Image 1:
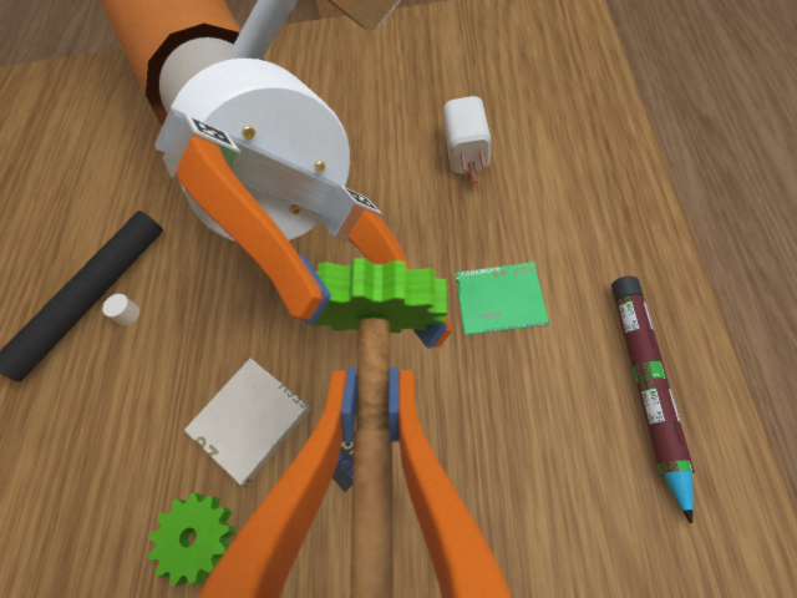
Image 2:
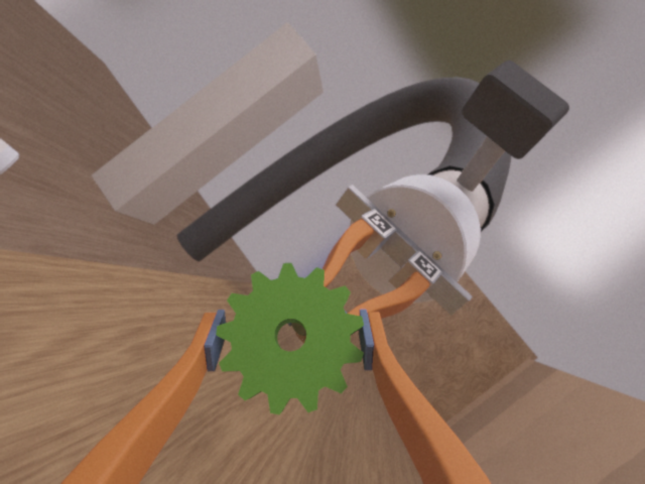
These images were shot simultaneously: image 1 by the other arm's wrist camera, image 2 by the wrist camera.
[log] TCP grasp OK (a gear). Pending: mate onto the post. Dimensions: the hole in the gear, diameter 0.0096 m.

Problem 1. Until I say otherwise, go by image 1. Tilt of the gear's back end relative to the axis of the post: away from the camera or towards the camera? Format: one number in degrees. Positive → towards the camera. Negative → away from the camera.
2
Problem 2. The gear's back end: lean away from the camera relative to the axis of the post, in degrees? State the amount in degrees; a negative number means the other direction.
-2
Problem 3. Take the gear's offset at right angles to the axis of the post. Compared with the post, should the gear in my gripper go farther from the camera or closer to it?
It should go closer to the camera.
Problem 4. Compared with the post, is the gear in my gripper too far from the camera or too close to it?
It's too far from the camera.
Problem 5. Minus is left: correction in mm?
0.7 mm
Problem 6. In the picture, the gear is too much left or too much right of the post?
Too much left
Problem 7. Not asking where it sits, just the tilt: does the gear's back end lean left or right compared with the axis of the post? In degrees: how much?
right, 1°
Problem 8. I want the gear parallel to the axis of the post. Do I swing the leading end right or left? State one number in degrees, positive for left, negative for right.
-1
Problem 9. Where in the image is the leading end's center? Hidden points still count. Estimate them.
(371, 317)
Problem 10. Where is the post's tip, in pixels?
(373, 322)
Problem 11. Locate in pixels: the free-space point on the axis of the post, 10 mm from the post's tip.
(374, 288)
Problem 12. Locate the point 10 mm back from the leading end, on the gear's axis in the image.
(372, 285)
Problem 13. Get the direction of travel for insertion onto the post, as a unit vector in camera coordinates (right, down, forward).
[0.01, 0.95, -0.30]
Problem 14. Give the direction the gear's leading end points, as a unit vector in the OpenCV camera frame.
[-0.01, 0.96, -0.28]
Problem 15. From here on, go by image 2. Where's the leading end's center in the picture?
(292, 337)
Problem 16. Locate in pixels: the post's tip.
(304, 322)
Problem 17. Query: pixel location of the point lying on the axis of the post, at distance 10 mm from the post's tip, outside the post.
(303, 319)
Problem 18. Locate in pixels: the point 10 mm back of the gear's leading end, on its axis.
(290, 334)
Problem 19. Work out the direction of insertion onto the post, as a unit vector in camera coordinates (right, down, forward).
[0.00, 0.28, 0.96]
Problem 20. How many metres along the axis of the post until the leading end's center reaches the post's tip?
0.0033 m
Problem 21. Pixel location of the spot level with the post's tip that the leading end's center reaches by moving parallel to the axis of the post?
(293, 338)
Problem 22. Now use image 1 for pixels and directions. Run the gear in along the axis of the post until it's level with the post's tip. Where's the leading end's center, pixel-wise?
(371, 328)
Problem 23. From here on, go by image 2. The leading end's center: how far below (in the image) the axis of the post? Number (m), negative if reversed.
0.0051
